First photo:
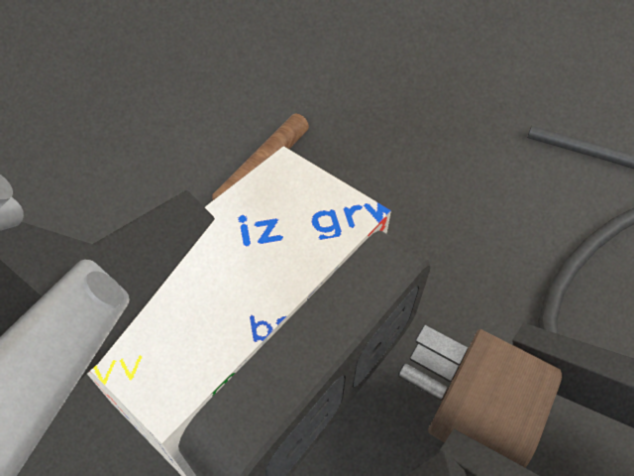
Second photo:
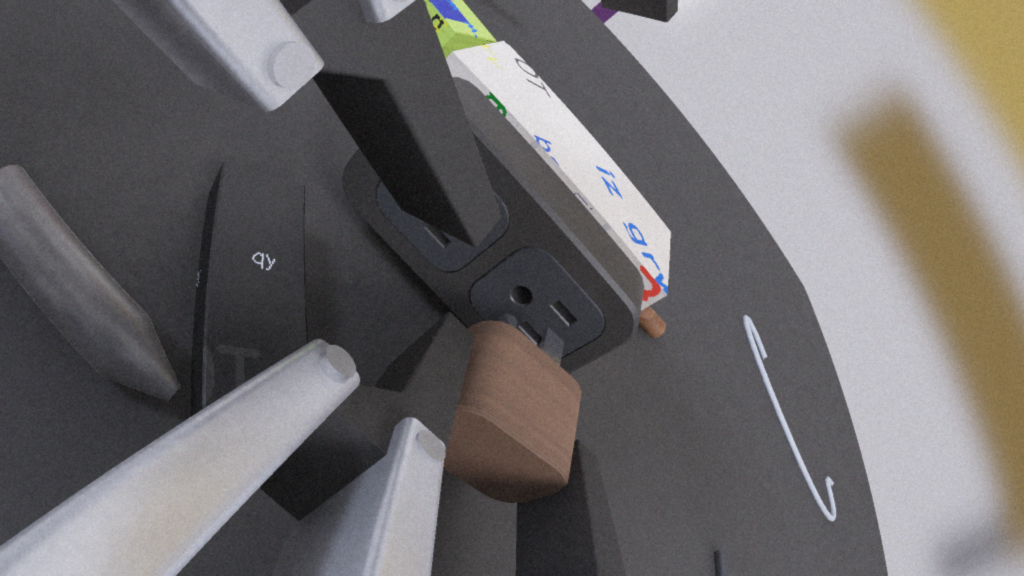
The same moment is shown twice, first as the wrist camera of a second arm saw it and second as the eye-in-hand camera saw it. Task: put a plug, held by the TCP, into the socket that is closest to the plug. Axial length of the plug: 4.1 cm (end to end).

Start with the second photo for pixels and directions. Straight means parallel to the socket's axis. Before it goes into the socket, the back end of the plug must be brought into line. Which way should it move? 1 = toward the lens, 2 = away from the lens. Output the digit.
1
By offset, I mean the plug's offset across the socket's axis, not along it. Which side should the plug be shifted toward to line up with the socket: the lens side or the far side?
the lens side
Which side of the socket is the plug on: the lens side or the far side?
the far side
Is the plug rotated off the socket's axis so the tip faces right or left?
Left
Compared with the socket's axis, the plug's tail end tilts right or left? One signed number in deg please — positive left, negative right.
-6.7
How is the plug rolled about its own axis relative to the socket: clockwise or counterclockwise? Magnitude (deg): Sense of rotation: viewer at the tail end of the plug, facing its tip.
0.0°
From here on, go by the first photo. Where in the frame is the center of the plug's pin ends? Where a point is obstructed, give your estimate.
[409, 354]
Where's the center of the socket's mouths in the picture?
[385, 337]
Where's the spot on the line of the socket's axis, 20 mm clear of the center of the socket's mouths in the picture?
[438, 375]
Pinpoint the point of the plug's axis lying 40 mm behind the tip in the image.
[531, 422]
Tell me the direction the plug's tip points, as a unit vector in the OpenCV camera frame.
[-0.84, -0.42, 0.33]
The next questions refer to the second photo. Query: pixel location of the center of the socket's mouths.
[535, 310]
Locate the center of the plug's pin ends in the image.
[524, 333]
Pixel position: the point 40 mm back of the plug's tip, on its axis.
[488, 457]
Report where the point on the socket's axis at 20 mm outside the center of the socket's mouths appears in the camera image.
[514, 354]
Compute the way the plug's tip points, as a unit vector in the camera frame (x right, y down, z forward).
[0.20, -0.59, 0.78]
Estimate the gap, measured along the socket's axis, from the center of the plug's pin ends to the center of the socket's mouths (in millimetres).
8.9 mm
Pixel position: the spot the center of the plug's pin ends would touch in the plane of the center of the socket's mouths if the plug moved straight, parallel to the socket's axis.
[532, 315]
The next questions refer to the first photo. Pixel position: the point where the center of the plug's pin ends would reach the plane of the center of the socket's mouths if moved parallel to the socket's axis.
[386, 338]
